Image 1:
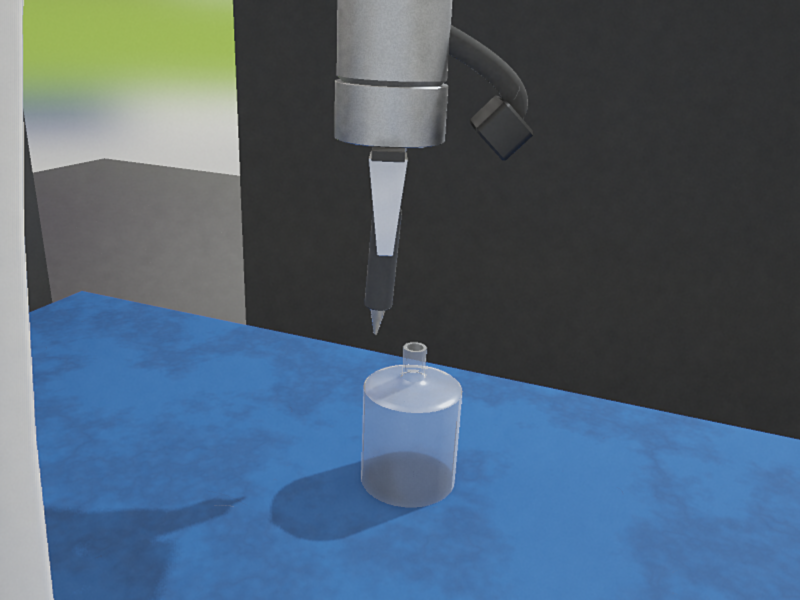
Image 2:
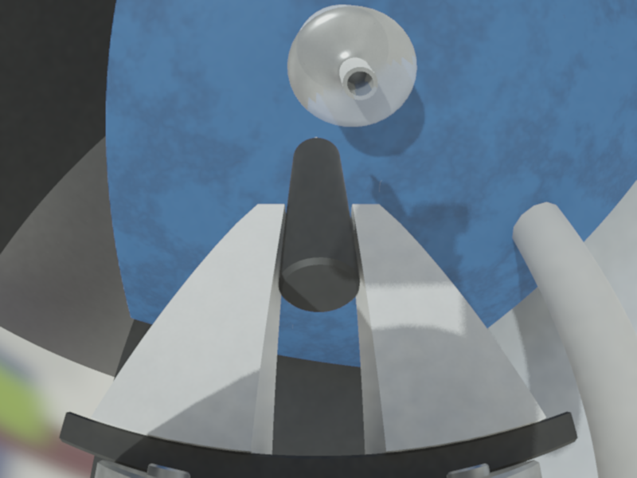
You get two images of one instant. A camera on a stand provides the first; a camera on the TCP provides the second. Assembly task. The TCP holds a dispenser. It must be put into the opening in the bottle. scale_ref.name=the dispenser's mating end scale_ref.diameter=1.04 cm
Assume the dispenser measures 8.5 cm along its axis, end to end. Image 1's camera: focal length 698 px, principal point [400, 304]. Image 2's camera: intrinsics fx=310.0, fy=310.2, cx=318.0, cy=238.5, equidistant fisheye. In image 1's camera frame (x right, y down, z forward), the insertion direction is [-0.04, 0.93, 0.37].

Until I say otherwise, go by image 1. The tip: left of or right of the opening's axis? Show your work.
Tip at [375, 333], opening at [415, 347]
Gap along the axis ≈ 0.2 mm
Pushed straight in, it lands at [375, 334]
Its miss has a component of 40.3 px left
Scale that way ≈ 1.55 px/mm
Offset = 40.3 / 1.55 = 26.0 mm
So: Left
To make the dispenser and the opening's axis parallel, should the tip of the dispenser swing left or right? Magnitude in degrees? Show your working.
Tip at [375, 333]
50 mm back along its center line: [382, 261]
If it were straight, that would be at [377, 261]
The difference has a component of 4.6 px right
At about 1.59 px/mm, that's 4.6 / 1.59 = 2.9 mm
Its back end leans asin(2.9 / 50) = 3° that way, so its tip points left
So: Right, 3°
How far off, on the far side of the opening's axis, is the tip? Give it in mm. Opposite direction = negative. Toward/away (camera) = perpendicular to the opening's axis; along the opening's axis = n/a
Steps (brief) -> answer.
Image 1: tip at [375, 333], opening at [415, 347]
Image 2: tip at [316, 139], opening at [360, 83]
Let g be the gap along the axis, d the offset away from image 1's camera, and s the offset to the right in image 1
s ≈ -26.0 mm
In image 1 it looks 7.3 mm out along the axis: 0.91 g + 0.42 d + 0.01 s = 7.3
In image 2 it looks -27.6 mm across the axis (right is positive): -0.89 d + 0.46 s = -27.6
Solving: g = 0.2 mm, d = 17.6 mm
So: 17.6
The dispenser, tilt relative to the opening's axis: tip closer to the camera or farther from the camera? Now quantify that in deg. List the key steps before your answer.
If it were straight, the dispenser would be seen about 66° from end-on
It's seen about 65° from end-on
Its back end leans 66 - 65 = 1° closer to the camera, so its tip points farther from the camera
So: Farther, 1°
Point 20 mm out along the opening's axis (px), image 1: [416, 318]
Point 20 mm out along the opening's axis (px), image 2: [367, 98]
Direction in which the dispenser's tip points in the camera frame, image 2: [-0.01, -0.65, 0.76]
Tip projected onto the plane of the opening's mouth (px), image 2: [316, 138]
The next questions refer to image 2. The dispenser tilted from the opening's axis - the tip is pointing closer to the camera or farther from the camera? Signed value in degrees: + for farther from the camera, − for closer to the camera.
3
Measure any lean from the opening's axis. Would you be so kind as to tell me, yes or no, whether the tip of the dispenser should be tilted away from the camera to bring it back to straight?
No
